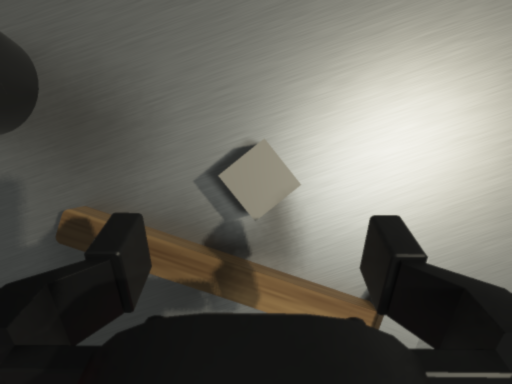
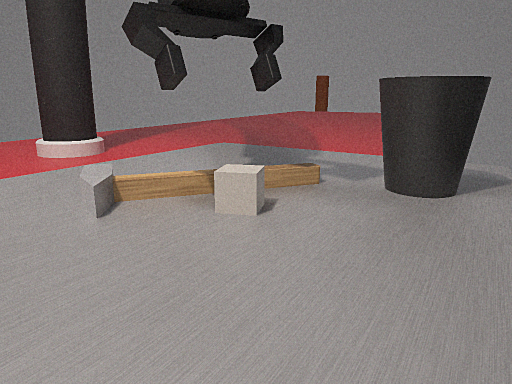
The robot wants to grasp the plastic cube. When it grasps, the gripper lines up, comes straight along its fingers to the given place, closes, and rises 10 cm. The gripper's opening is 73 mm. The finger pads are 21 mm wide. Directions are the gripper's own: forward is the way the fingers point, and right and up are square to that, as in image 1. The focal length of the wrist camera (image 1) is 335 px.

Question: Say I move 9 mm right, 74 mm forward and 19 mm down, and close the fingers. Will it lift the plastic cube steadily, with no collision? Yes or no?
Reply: Yes
